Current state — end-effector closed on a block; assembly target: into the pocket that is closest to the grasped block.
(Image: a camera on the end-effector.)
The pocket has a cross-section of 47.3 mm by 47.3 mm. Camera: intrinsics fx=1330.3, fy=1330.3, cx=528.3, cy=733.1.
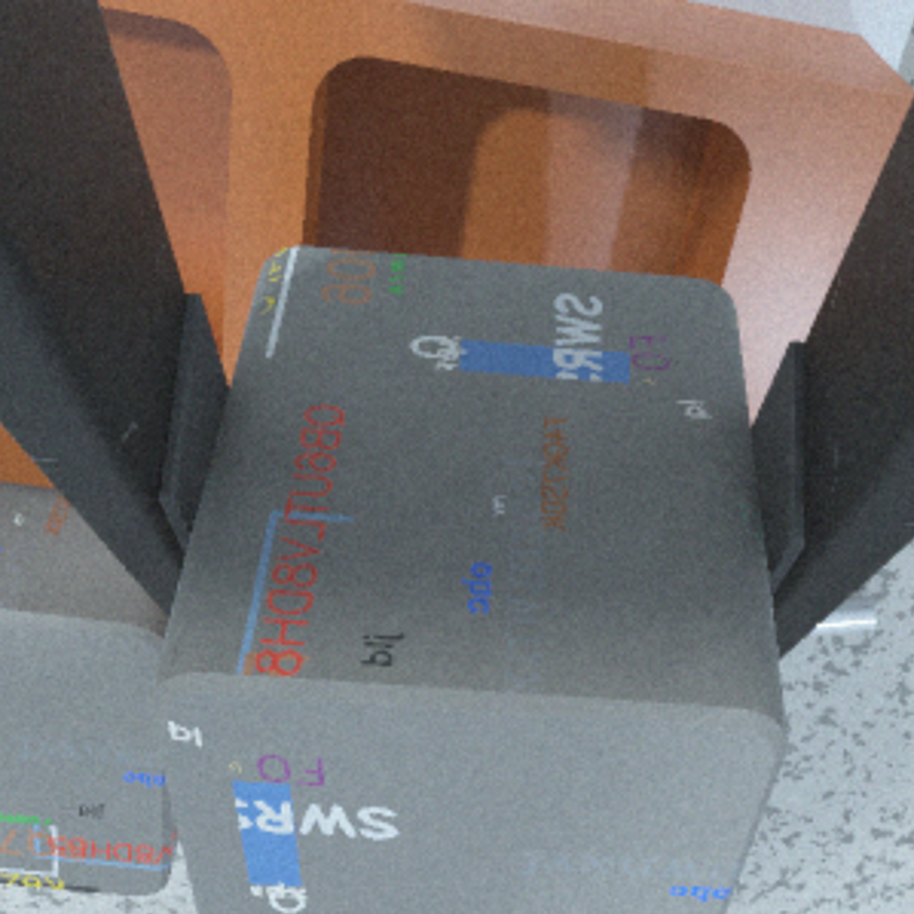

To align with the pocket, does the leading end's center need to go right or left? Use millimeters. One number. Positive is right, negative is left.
+2.7
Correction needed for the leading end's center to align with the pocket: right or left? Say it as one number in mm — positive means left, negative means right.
-2.7
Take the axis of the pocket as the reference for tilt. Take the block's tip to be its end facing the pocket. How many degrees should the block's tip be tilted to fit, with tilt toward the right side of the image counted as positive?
-4°
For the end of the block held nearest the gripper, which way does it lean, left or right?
left
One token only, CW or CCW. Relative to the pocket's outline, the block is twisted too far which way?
CCW
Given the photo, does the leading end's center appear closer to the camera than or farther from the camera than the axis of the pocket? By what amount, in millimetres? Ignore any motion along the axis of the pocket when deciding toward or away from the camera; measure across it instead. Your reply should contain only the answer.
farther, 5.5 mm
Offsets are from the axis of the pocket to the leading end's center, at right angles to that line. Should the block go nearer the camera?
Yes
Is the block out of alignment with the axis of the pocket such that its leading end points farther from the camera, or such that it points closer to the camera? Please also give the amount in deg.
closer, 12 degrees
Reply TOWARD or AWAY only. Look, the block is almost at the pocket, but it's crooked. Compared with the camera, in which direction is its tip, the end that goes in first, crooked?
TOWARD
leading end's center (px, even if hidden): x=489, y=448
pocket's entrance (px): x=507, y=308
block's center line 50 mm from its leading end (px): x=463, y=854
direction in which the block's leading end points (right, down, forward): [0.03, -0.79, 0.62]
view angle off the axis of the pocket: 22 degrees
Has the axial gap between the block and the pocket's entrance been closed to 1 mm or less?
no
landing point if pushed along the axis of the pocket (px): x=486, y=354
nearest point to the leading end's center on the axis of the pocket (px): x=513, y=397
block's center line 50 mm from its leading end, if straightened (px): x=500, y=765
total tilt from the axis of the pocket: 13 degrees
